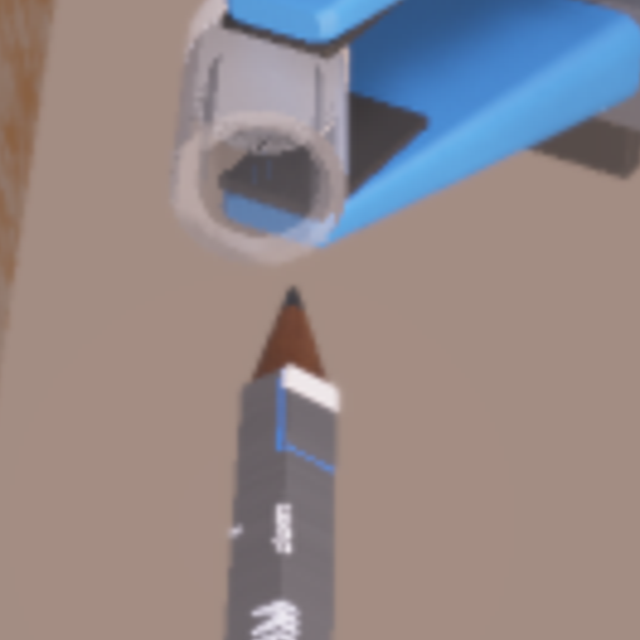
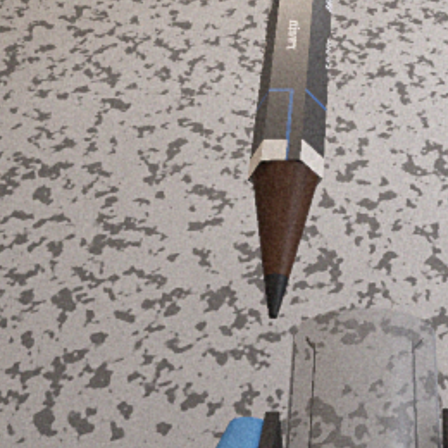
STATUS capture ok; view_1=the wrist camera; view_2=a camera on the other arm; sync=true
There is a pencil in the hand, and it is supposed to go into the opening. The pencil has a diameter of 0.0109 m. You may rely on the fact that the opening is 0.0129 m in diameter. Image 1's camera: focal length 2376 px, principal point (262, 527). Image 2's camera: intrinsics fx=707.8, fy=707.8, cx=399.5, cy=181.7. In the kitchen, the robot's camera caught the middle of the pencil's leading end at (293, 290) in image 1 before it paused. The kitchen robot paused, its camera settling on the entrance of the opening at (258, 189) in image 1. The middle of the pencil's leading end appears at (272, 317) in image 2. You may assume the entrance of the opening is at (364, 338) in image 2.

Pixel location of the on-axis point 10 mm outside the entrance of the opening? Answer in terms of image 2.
(365, 270)
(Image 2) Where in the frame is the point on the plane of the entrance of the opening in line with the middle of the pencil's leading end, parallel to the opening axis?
(272, 327)
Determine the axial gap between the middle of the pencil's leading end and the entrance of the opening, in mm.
1 mm
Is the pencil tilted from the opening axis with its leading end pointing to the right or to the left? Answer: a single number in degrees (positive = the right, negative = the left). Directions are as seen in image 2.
0
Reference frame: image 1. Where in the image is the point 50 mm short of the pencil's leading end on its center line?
(280, 597)
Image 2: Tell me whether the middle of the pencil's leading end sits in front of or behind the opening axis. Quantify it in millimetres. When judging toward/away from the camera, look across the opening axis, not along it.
in front, 3 mm
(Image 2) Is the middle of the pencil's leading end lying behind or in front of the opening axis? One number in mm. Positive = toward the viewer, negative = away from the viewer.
3
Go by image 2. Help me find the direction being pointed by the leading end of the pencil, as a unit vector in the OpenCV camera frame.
[0.02, 0.81, -0.58]
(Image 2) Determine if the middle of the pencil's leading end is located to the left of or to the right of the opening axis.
left
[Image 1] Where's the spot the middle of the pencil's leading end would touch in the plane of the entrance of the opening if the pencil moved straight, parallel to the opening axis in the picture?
(293, 284)
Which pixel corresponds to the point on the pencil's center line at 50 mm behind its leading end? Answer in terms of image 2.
(297, 40)
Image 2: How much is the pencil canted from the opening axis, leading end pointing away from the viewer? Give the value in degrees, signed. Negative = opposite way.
0
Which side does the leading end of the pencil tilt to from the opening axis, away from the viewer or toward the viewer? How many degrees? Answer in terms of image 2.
0°
